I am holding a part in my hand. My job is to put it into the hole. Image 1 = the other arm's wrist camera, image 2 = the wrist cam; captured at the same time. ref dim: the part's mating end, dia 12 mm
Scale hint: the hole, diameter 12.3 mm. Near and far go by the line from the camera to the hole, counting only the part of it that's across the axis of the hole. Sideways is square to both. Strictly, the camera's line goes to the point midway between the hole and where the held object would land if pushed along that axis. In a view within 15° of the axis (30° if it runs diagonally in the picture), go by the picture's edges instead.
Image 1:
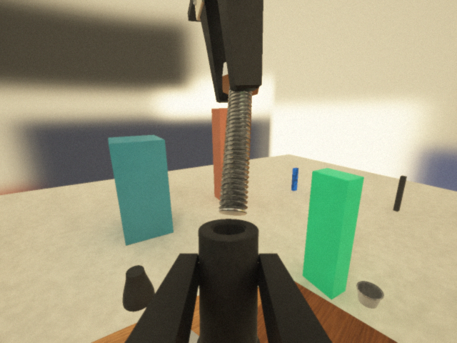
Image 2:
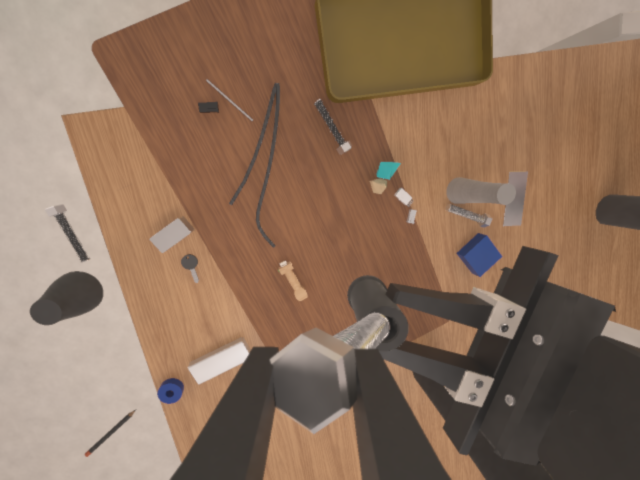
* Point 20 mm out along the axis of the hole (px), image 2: x=395, y=350

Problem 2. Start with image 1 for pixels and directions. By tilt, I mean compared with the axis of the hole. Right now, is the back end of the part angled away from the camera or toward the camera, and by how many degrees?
Away from the camera, 26.2 degrees

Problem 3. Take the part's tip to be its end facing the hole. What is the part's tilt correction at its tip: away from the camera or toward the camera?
The tip needs 26.2° away from the camera.
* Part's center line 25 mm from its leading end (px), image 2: x=362, y=337
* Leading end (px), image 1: x=232, y=213
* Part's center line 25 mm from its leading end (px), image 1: x=236, y=156
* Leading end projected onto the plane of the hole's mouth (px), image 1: x=232, y=223
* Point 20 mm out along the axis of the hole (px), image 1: x=228, y=174

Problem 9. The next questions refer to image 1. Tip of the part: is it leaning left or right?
Left.

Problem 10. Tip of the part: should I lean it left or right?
Right.

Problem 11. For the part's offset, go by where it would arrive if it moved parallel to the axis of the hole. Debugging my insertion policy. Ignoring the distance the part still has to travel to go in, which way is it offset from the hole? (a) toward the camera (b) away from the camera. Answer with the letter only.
b
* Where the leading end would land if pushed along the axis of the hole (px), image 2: x=375, y=322
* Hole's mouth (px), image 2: x=384, y=329
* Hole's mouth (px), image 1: x=228, y=227
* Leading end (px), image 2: x=376, y=325
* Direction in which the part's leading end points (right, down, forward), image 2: [0.39, 0.09, 0.92]

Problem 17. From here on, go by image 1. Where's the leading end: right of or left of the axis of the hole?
Right

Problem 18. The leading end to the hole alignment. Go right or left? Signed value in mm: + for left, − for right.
1.6

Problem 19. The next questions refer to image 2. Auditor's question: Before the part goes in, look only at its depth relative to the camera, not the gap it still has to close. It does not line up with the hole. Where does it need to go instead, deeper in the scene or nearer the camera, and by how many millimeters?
Deeper in the scene, 5.0 mm

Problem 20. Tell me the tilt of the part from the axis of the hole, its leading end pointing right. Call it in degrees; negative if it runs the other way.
15.2

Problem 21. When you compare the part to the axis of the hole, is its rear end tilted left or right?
Left
